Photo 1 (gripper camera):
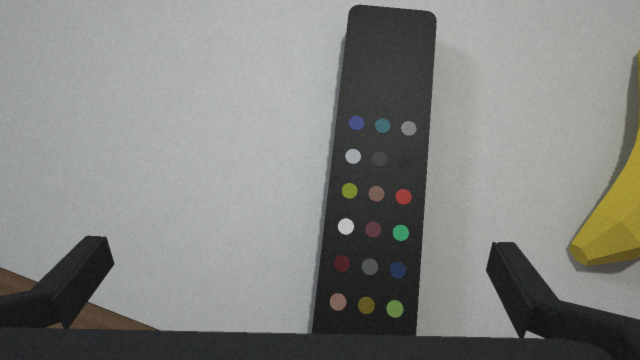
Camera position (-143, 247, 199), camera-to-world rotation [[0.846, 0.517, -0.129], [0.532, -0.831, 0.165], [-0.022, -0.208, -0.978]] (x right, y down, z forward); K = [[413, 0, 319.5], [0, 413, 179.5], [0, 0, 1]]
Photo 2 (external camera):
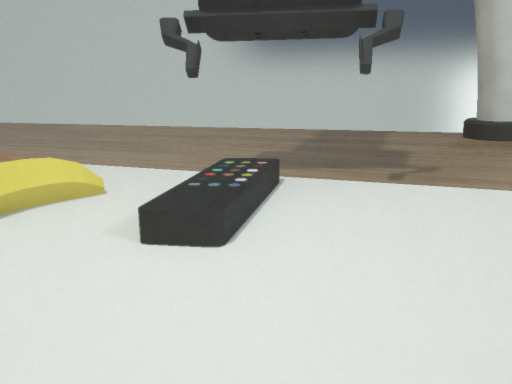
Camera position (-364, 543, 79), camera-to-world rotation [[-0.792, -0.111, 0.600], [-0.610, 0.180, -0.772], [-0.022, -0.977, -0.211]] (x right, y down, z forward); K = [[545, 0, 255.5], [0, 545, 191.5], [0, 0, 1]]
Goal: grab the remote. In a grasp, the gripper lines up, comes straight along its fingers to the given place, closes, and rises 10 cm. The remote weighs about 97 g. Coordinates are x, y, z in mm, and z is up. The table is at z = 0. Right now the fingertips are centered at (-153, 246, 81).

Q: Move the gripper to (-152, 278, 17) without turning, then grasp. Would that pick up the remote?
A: Yes
